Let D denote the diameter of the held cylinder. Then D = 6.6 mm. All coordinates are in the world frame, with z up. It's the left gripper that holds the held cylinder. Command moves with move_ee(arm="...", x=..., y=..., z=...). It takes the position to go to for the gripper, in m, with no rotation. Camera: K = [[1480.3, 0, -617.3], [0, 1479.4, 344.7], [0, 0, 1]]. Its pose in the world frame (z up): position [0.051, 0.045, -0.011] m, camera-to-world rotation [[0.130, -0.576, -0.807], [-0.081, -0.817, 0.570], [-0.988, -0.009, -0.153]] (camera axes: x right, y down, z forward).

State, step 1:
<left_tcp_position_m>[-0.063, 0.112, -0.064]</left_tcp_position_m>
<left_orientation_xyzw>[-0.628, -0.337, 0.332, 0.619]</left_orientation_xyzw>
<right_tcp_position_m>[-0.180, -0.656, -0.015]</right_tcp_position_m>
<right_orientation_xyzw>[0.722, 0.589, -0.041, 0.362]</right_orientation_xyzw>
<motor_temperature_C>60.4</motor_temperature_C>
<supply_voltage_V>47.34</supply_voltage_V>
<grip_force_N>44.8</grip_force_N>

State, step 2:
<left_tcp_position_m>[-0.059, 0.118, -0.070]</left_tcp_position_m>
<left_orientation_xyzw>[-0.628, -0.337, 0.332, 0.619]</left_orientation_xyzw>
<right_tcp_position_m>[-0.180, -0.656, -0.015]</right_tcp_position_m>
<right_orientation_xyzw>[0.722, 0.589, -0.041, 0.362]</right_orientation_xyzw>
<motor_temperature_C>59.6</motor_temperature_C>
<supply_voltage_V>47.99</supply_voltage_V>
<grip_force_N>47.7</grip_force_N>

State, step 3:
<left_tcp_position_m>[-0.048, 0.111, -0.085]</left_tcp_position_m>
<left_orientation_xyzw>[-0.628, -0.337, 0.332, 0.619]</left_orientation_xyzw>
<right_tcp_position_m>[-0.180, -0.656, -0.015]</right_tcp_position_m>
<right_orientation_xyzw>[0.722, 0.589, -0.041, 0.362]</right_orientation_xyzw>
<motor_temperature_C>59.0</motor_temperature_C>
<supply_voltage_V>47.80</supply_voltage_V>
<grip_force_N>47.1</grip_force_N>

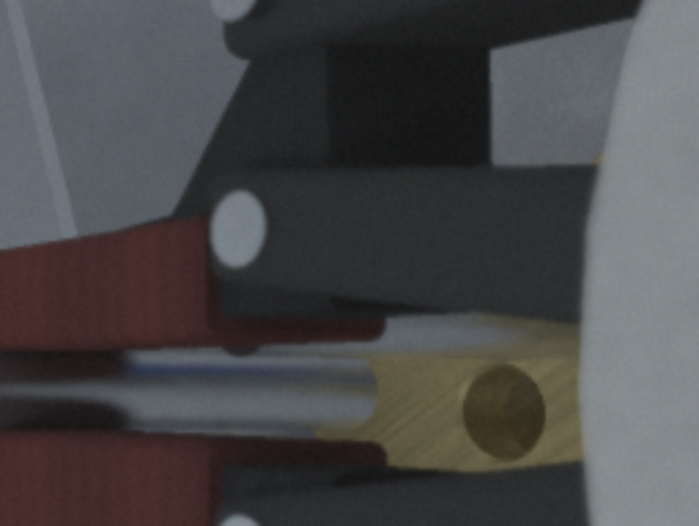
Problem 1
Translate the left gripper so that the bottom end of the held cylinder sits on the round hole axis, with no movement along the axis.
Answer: move_ee(arm="left", x=-0.050, y=0.110, z=-0.085)

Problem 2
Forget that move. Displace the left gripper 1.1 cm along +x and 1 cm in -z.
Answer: move_ee(arm="left", x=-0.037, y=0.111, z=-0.095)
